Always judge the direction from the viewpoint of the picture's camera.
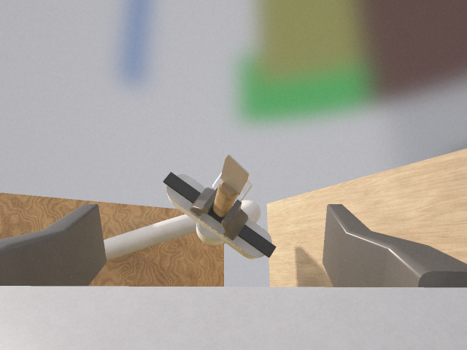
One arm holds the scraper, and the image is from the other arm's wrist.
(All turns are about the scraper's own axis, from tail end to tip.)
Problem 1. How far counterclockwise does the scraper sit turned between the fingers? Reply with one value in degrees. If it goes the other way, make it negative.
-9

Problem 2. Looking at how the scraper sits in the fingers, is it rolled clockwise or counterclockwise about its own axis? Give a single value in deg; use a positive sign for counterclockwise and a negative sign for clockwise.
-9

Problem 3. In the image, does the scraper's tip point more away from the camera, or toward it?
Toward
